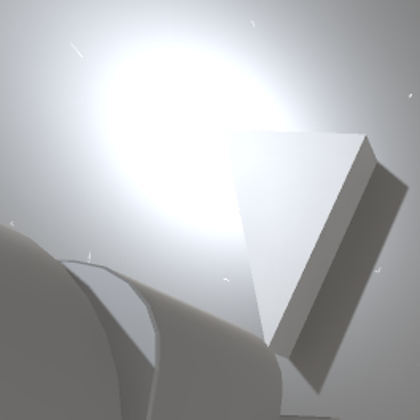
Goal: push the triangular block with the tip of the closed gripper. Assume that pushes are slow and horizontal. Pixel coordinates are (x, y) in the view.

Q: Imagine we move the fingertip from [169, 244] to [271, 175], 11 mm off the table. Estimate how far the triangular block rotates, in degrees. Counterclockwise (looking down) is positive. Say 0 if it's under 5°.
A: -30
